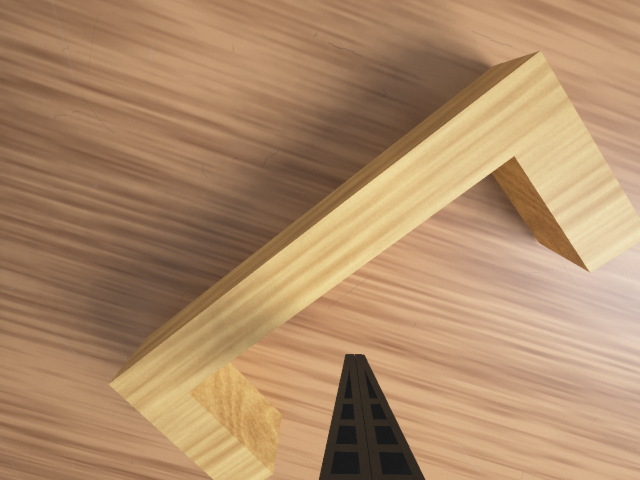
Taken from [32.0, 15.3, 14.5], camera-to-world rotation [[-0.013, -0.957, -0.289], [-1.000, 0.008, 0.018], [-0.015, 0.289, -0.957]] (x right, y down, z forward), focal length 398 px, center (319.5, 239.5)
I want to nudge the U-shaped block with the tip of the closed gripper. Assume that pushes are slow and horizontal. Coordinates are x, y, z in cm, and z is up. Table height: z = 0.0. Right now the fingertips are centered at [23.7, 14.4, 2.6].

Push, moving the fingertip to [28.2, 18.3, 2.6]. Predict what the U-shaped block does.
It slides, and turns clockwise by about 20° (seen from above).
